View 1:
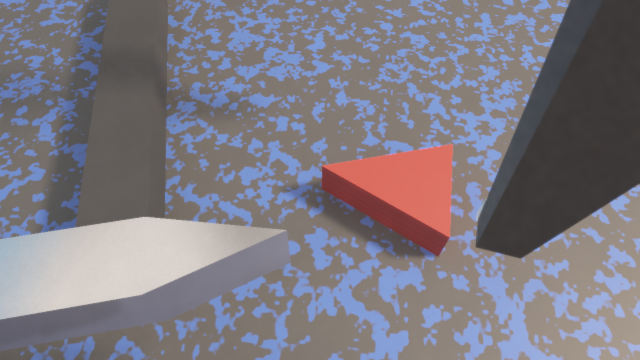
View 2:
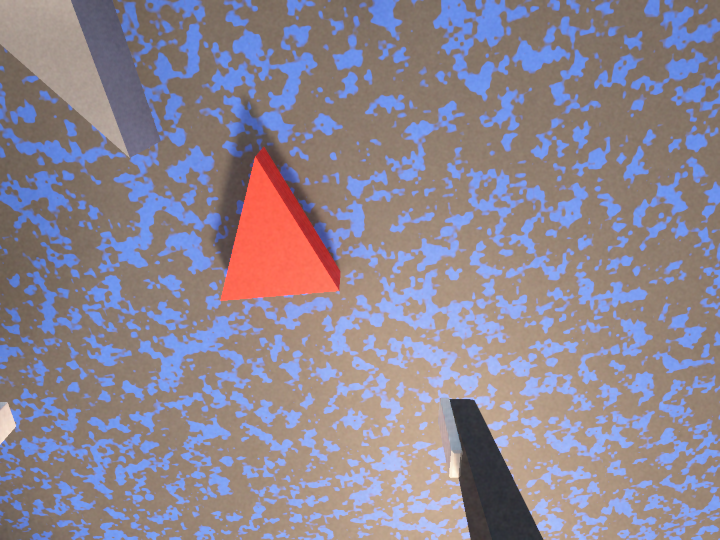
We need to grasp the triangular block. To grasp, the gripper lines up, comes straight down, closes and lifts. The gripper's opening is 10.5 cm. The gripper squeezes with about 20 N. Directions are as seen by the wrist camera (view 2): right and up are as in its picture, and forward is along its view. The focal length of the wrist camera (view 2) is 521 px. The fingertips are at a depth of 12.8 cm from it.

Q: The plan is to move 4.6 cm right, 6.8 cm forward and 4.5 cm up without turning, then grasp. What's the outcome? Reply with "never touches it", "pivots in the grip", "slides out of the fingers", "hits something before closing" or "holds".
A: hits something before closing
